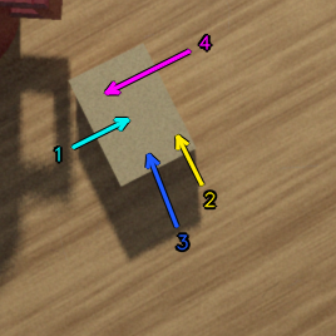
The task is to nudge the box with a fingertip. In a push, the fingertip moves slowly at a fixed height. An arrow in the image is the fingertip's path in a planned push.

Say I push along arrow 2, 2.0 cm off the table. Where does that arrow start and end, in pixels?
From [201, 184] to [177, 136]

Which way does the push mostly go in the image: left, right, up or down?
up

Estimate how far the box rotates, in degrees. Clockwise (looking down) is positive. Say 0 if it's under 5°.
-9
